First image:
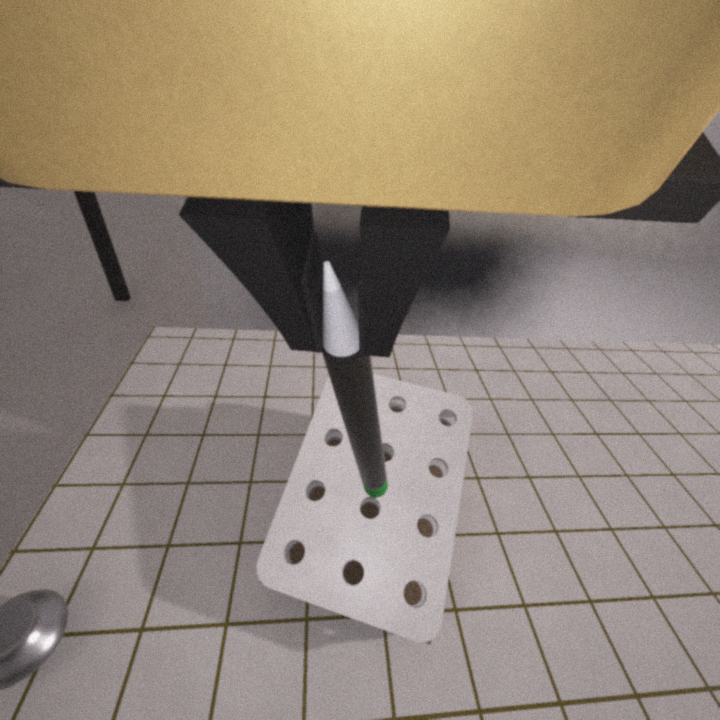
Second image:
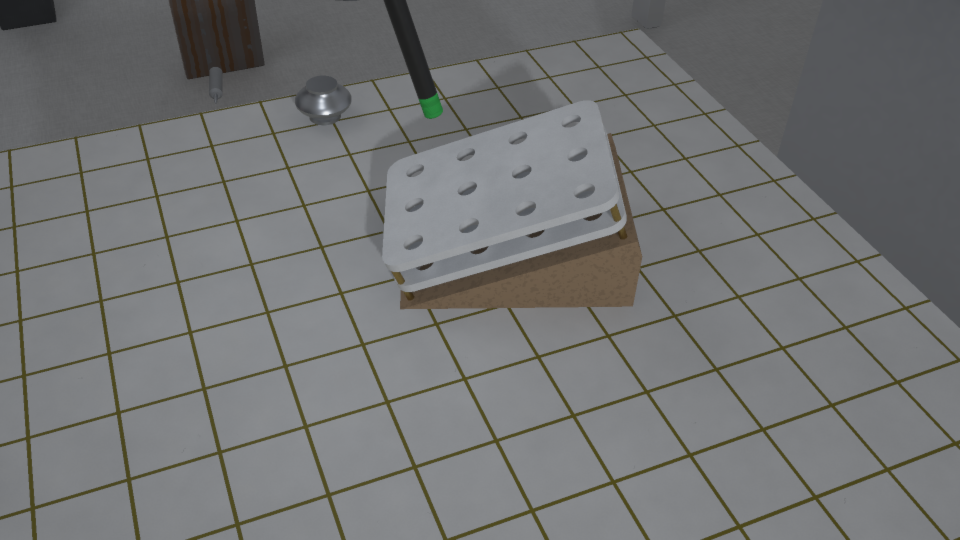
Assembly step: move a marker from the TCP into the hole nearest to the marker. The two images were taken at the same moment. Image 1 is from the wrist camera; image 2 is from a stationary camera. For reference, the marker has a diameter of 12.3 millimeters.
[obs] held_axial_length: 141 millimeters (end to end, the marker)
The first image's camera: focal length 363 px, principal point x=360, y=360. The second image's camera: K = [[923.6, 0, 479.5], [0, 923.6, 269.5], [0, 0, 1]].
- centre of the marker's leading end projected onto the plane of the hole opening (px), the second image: x=469, y=189
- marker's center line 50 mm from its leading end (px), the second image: x=408, y=41
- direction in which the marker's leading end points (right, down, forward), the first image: [0.10, 0.59, 0.80]
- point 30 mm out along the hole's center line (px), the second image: x=451, y=154
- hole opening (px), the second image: x=467, y=188
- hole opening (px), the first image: x=370, y=507
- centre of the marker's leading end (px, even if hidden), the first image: x=375, y=485
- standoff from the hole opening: 63.4 mm

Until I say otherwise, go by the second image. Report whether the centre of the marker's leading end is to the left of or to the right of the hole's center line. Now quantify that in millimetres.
right, 1.2 mm

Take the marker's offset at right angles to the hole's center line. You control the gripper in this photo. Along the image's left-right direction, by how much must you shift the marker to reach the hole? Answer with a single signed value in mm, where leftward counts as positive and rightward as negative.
+1.2 mm
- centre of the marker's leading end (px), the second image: x=434, y=114
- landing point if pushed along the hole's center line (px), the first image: x=373, y=505
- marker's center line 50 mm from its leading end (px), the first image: x=367, y=446

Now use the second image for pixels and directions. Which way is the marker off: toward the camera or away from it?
Toward the camera, 1.9 mm.

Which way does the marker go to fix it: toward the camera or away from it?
Away from the camera, 1.9 mm.
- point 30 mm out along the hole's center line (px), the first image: x=370, y=499

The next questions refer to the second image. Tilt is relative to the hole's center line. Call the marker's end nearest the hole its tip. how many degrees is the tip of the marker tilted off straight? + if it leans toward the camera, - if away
+6°

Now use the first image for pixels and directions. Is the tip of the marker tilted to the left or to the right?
The tip is tilted to the right.

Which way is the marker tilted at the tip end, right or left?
Right
